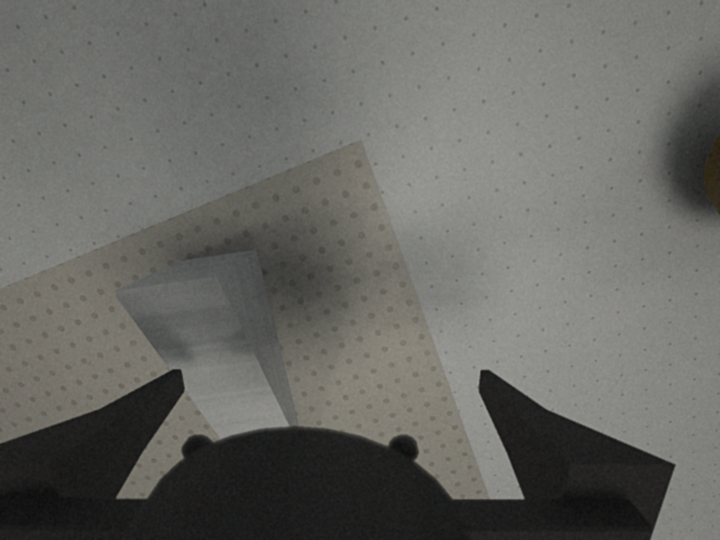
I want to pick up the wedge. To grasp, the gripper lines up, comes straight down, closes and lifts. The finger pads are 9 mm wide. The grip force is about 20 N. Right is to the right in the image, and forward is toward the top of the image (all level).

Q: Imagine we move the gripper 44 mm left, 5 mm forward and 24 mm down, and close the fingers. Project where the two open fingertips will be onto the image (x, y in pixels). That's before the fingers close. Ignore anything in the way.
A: (102, 333) and (348, 333)

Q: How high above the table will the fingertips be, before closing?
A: 16 mm

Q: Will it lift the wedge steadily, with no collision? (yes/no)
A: yes

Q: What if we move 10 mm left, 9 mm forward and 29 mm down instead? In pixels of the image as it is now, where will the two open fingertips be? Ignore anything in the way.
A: (192, 318) and (431, 318)
